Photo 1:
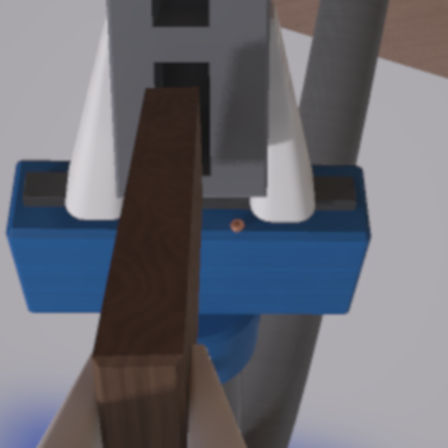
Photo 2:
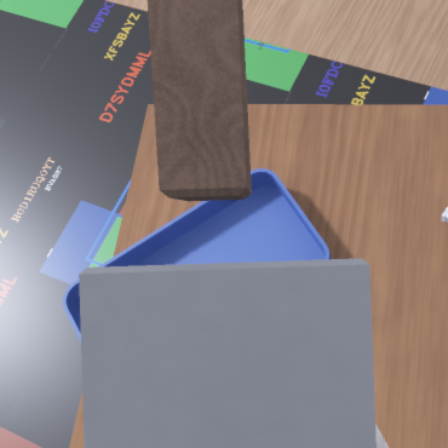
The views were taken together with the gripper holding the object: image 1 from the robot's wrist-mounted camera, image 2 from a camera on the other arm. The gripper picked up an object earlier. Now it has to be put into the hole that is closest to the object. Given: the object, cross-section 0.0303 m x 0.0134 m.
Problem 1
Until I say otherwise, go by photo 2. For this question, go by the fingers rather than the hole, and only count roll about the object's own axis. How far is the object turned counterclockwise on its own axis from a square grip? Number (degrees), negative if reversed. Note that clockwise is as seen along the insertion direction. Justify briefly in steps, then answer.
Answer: Across its tip, its midline runs from (179, 199) to (242, 197)
Square in the fingers, that would run from (179, 199) to (242, 197)
So it's rolled about 0°
Final answer: 0
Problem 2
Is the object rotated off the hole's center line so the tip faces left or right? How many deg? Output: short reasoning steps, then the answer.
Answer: Tip at (211, 198)
30 mm back along its center line: (201, 20)
If it were straight, that would be at (205, 28)
The difference has a component of 3.3 px left
At about 5.84 px/mm, that's 3.3 / 5.84 = 0.6 mm
Its tail end leans asin(0.6 / 30) = 1° that way, so its tip points right
Final answer: 1° right
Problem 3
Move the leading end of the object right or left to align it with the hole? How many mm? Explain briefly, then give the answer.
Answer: Tip at (211, 198), hole at (224, 271)
Gap along the axis ≈ 12.8 mm
Pushed straight in, it lands at (213, 271)
Its miss has a component of 10.4 px left
Scale that way ≈ 5.71 px/mm
Offset = 10.4 / 5.71 = 1.8 mm
Final answer: 1.8 mm right
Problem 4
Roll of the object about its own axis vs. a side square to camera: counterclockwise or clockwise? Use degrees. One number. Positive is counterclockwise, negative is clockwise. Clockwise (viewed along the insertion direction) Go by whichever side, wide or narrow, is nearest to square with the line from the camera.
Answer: -5
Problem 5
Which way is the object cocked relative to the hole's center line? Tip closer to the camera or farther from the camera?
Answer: farther
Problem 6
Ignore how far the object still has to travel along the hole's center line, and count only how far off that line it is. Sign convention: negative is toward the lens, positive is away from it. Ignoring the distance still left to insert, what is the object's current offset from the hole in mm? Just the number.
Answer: -2.0
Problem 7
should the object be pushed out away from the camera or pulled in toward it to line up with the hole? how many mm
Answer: pushed out away from the camera, 2.0 mm
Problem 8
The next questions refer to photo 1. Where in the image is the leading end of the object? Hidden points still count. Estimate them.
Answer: (175, 141)
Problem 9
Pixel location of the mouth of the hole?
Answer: (182, 120)
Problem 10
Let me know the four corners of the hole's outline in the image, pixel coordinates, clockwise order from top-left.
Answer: (153, 61), (209, 62), (210, 176), (157, 176)
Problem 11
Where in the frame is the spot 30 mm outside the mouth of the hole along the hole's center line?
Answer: (178, 152)
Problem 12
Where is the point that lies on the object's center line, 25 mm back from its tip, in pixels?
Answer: (170, 184)
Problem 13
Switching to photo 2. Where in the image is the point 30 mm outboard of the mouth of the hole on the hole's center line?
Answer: (218, 104)
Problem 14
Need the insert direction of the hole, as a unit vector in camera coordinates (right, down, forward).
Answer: [0.04, 1.00, -0.01]
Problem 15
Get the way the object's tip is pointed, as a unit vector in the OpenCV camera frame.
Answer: [0.04, 0.99, 0.12]
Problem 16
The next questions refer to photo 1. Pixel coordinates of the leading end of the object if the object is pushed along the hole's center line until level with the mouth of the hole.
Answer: (177, 128)
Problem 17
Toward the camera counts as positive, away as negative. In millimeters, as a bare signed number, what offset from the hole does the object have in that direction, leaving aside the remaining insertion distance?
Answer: -2.4
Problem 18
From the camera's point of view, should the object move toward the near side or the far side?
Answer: Toward the near side.
